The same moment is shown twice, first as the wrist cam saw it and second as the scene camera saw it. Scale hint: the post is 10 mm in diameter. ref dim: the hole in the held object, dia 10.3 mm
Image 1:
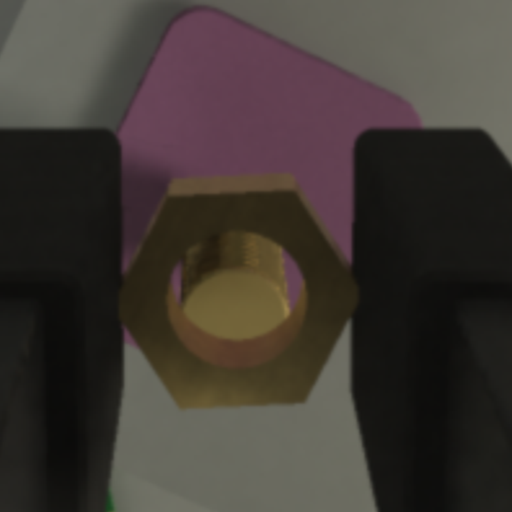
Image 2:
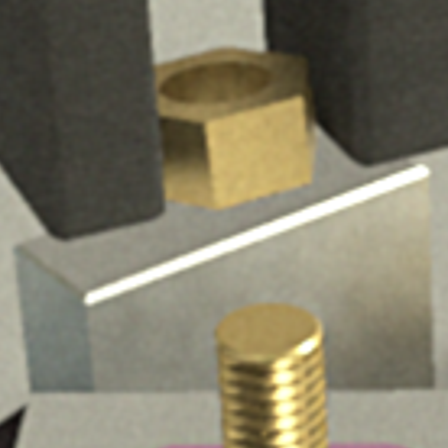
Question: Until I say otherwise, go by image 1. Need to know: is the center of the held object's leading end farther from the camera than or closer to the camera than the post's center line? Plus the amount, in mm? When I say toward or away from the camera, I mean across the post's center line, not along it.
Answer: closer, 8.1 mm

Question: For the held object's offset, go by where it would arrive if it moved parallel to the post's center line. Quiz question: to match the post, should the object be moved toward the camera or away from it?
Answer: Away from it

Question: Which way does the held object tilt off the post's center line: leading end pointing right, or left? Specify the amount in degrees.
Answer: right, 1 deg

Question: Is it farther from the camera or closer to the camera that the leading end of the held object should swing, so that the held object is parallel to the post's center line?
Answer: closer

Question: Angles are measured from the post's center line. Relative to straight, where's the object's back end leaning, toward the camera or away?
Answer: It's leaning toward the camera.

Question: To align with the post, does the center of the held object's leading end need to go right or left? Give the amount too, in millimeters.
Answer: left, 0.4 mm

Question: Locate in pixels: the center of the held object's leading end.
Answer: [237, 275]

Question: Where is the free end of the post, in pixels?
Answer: [234, 322]

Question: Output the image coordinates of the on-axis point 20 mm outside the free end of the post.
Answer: [237, 408]

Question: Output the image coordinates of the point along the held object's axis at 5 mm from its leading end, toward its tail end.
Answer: [236, 289]

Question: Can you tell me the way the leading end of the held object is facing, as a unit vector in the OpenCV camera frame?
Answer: [0.02, -0.10, 0.99]

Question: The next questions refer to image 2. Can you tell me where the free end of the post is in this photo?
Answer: [268, 328]

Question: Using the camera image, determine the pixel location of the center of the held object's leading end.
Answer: [226, 169]

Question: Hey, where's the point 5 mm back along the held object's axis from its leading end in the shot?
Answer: [220, 118]

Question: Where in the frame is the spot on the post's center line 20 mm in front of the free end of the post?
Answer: [255, 131]

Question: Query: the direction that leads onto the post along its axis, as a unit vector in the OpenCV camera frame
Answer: [0.09, 0.90, 0.43]

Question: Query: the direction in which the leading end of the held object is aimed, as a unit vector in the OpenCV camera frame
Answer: [0.13, 0.92, 0.36]

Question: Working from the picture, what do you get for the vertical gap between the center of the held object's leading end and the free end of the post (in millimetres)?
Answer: 12.5 mm

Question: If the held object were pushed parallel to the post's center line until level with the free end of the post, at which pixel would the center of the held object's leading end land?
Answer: [234, 287]

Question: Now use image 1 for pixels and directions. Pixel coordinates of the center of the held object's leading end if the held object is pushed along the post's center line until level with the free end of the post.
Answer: [235, 232]
